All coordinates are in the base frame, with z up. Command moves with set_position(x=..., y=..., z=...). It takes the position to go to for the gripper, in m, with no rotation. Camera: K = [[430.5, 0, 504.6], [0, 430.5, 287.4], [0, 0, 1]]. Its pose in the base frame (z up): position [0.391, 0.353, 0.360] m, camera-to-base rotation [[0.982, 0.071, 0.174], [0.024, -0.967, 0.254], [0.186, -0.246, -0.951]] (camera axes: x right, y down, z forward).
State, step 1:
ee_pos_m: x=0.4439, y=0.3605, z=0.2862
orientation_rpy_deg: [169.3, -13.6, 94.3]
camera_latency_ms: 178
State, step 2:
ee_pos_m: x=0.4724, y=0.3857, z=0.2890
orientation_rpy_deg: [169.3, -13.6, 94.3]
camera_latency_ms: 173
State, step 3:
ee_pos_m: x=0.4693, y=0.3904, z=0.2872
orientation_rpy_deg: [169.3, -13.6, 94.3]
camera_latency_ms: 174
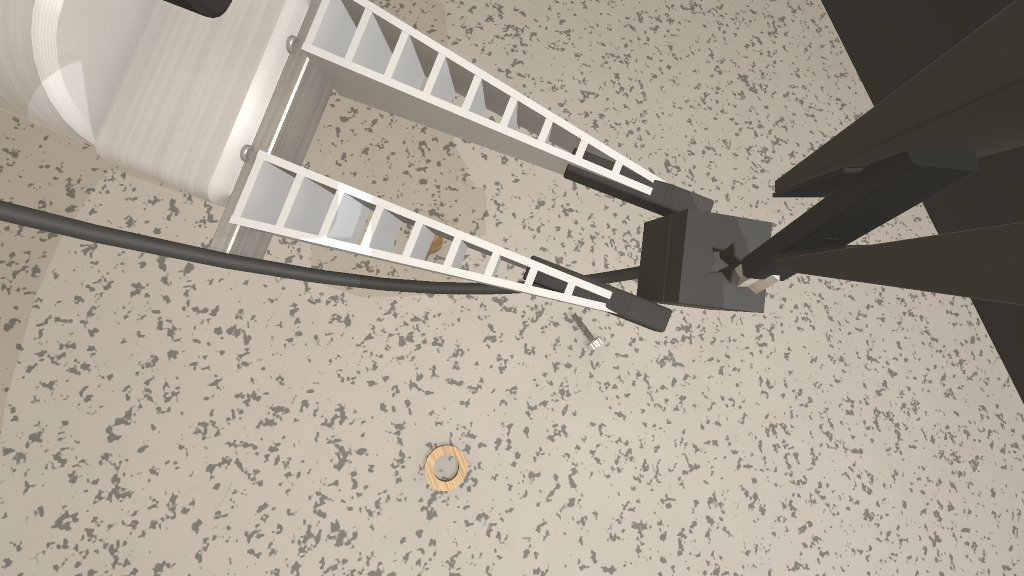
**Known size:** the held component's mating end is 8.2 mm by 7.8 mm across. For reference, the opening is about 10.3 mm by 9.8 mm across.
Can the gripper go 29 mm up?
set_position(x=0.4693, y=0.3904, z=0.3162)
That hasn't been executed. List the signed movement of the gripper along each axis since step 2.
x=-0.0031, y=0.0047, z=-0.0018
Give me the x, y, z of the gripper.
x=0.4693, y=0.3904, z=0.2872
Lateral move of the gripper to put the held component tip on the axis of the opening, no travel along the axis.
set_position(x=0.4649, y=0.3946, z=0.2882)
